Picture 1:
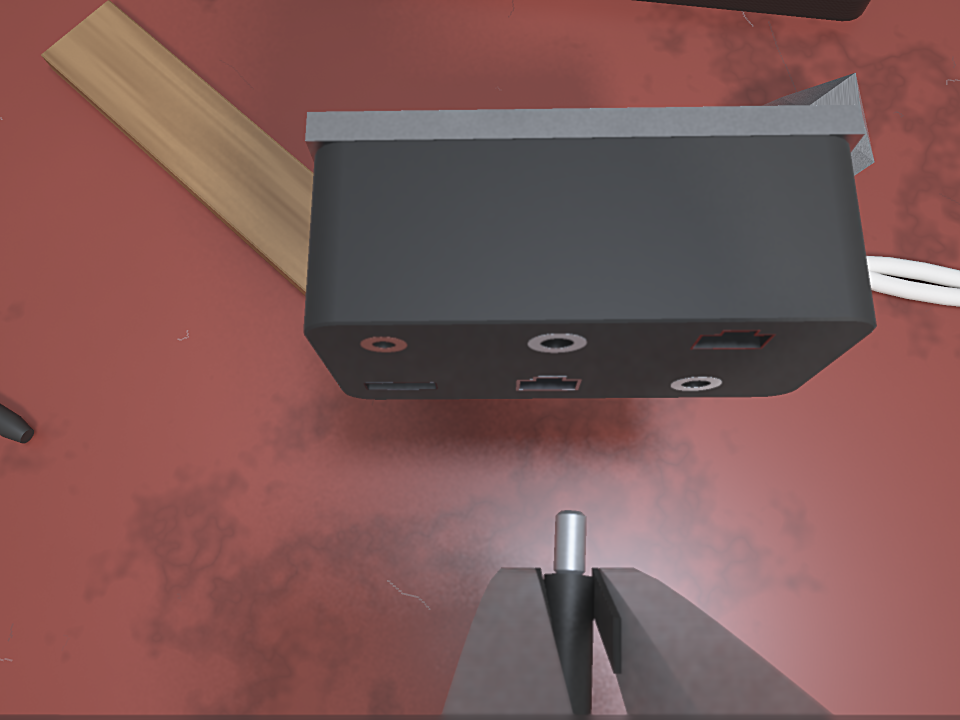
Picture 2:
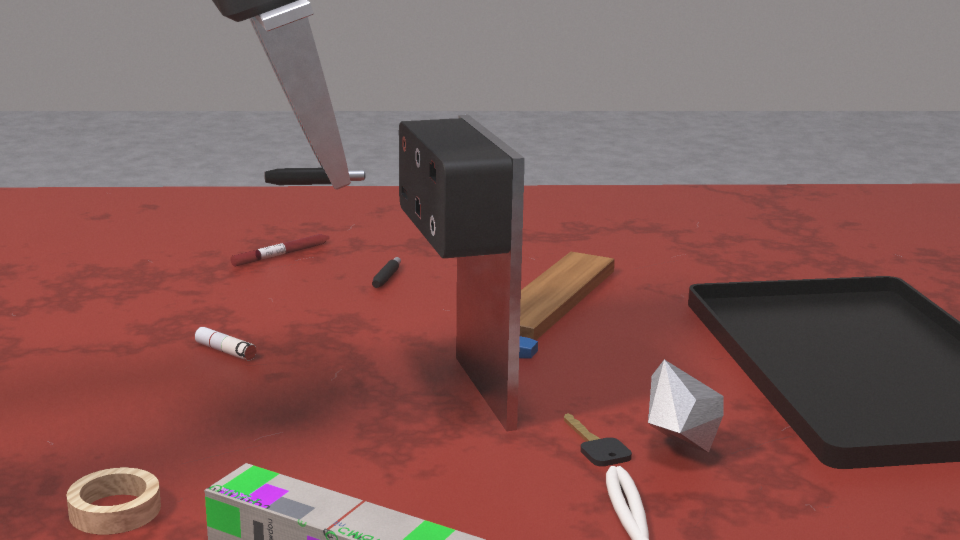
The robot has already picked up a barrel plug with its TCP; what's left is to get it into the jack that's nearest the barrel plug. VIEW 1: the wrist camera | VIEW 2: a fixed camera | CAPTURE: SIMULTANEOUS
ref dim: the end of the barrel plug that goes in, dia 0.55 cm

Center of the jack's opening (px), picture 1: (557, 343)
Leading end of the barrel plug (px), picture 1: (571, 511)
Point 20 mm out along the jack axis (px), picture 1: (560, 453)
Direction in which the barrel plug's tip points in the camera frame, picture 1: [0.07, -0.94, 0.32]
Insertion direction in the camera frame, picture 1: [0.00, -0.96, 0.30]
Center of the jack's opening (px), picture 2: (417, 157)
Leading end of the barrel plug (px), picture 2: (364, 175)
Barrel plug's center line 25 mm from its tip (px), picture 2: (316, 176)
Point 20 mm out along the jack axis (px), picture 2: (380, 160)
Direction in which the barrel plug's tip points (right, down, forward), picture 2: [0.97, -0.03, 0.22]
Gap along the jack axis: 29.1 mm
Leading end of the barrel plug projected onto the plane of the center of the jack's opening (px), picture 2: (418, 171)
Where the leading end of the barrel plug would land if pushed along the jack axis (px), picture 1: (565, 355)
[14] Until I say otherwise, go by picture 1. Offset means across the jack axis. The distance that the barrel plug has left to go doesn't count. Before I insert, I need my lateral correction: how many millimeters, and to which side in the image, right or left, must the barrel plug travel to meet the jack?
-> 1.5 mm, left
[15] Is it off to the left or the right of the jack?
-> right
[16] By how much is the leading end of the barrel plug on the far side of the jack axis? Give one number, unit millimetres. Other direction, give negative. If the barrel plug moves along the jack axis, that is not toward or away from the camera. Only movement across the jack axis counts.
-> 7.3
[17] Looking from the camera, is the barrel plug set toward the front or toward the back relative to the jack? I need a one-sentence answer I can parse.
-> It is set toward the back.
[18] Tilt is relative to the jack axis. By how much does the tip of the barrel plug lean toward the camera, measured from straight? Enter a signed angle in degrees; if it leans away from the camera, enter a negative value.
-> -2°
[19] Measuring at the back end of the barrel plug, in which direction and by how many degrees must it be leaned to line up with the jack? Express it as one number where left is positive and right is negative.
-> -4°
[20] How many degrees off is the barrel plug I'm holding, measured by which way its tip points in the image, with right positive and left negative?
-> 4°
